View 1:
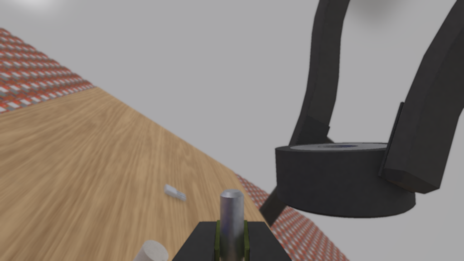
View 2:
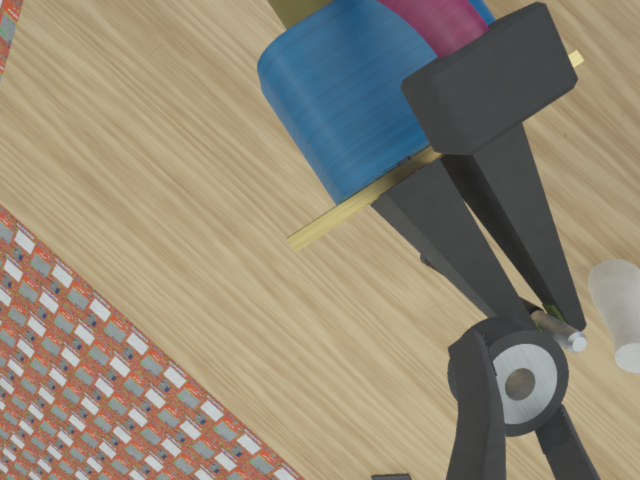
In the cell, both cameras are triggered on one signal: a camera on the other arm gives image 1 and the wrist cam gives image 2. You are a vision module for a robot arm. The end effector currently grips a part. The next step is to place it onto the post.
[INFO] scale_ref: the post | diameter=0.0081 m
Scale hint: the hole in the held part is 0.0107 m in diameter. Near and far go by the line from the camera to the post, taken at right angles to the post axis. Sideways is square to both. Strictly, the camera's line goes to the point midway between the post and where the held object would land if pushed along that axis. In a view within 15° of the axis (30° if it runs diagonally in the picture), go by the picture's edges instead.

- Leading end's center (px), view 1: (339, 198)
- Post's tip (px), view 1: (231, 190)
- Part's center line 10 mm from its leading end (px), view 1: (338, 162)
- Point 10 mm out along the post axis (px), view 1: (231, 161)
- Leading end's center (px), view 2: (493, 365)
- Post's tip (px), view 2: (579, 344)
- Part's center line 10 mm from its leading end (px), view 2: (511, 377)
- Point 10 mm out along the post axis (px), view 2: (600, 356)
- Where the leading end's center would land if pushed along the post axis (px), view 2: (491, 363)
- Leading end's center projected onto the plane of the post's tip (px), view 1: (339, 201)
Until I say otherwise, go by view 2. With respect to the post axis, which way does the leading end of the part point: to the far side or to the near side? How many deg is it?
0°
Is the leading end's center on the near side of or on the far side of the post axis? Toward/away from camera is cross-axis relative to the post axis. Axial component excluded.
Near side
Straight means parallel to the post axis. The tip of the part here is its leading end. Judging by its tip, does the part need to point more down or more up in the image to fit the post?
up
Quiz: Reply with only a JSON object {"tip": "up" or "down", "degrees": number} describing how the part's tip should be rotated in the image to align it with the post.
{"tip": "up", "degrees": 3}
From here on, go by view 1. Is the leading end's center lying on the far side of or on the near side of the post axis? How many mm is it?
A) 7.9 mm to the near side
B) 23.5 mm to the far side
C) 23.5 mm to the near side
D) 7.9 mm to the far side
A
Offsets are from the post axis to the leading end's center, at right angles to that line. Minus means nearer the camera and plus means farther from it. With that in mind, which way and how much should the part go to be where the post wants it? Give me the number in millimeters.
+7.9 mm
